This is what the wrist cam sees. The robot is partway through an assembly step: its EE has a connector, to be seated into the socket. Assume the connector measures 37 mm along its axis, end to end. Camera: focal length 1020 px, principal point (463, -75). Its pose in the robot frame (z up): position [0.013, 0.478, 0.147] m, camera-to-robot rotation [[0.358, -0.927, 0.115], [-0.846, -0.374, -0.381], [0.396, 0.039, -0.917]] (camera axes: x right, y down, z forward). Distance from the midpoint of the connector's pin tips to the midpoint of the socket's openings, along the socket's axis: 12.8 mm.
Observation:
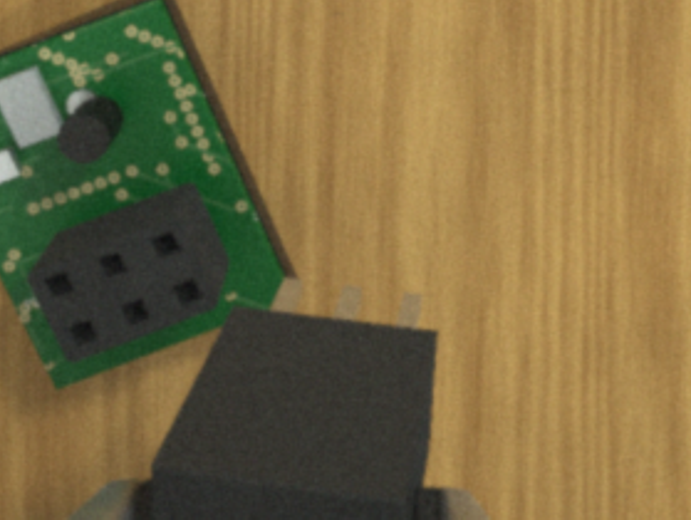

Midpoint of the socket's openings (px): (123, 290)
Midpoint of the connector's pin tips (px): (351, 320)
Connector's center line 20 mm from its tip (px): (315, 428)
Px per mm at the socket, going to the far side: 6.5
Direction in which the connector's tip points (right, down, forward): [0.10, -0.25, 0.96]
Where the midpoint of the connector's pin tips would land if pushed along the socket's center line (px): (353, 271)
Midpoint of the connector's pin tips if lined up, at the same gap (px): (99, 342)

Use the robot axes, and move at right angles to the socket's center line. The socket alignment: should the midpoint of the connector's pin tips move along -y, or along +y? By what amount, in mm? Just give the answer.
27.9 mm +y

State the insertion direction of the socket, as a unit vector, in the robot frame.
[0.24, -0.24, -0.94]

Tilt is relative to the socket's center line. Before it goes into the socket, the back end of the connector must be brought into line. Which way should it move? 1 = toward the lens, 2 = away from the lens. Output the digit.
1

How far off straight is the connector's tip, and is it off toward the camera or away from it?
7°, toward the camera

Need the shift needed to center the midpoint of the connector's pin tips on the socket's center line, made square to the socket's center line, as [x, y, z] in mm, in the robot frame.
[-13.8, 27.9, -10.8]

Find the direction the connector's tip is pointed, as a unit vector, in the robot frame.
[0.38, -0.36, -0.85]

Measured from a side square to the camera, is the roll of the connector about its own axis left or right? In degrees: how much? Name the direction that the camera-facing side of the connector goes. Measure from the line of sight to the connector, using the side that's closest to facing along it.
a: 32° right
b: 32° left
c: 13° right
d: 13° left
d

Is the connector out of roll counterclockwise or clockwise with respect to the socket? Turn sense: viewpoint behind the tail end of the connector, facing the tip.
Clockwise

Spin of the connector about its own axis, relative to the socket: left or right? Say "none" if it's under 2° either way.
Right

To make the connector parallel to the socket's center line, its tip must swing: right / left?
Left

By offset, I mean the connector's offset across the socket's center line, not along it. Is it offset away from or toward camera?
Toward
